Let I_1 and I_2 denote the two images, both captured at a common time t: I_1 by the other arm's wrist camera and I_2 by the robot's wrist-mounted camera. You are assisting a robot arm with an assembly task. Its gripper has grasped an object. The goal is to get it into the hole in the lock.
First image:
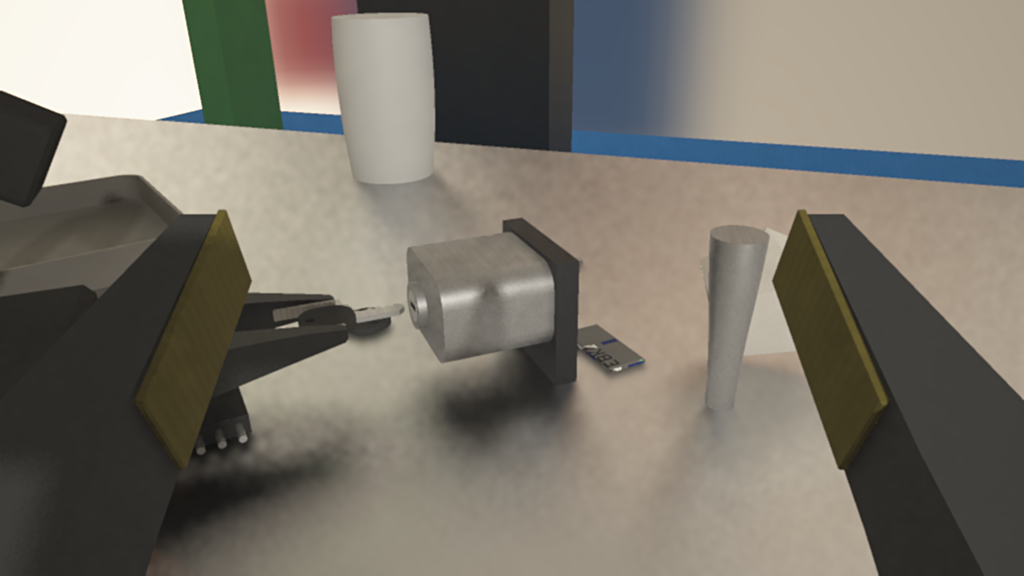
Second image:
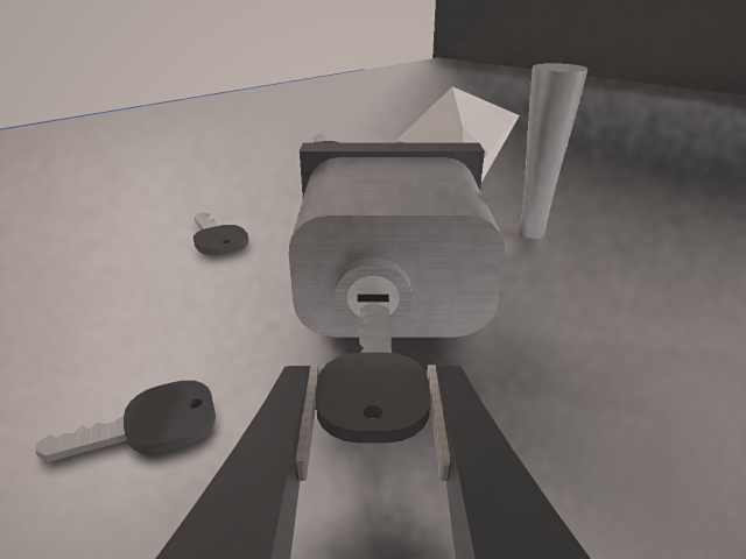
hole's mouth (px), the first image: (412, 306)
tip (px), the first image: (403, 307)
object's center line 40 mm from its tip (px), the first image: (315, 323)
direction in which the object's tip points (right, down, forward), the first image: [0.93, -0.16, 0.33]
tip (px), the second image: (372, 306)
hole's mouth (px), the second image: (373, 298)
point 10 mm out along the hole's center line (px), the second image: (373, 318)
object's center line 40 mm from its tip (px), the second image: (373, 411)
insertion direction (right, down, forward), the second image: [0.00, -0.51, 0.86]
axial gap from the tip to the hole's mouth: 0.44 cm
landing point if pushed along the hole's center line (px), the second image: (372, 298)
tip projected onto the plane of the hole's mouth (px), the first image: (412, 306)
